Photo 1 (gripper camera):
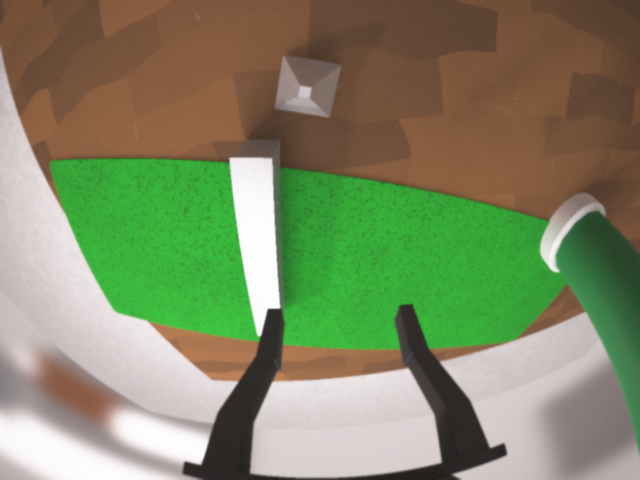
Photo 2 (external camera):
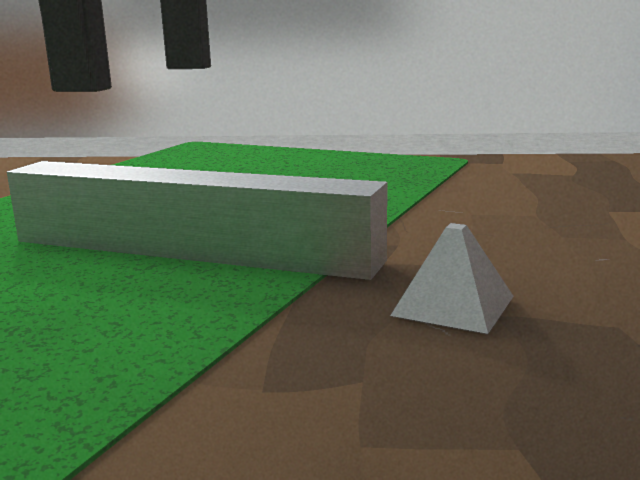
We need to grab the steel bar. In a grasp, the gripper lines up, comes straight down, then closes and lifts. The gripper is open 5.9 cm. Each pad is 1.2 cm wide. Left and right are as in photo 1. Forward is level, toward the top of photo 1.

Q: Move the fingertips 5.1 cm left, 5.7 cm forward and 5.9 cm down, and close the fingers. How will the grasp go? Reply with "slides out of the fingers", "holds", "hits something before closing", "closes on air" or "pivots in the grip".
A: pivots in the grip
